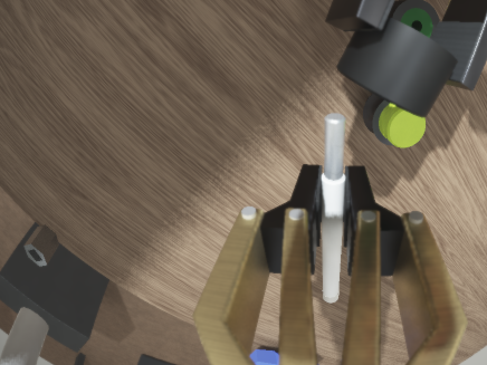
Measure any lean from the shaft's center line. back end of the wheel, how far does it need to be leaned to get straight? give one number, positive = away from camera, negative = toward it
-12°

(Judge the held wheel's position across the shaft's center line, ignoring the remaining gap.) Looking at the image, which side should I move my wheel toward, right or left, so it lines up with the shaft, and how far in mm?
Left, 15 mm

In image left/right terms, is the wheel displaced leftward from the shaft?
No

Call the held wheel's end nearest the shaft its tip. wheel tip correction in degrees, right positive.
24

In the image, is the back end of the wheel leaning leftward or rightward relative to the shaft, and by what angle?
Rightward, 24°

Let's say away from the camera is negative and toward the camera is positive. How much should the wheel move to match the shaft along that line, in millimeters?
+3 mm

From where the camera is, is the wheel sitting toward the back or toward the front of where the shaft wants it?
back

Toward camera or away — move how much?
3 mm toward the camera.
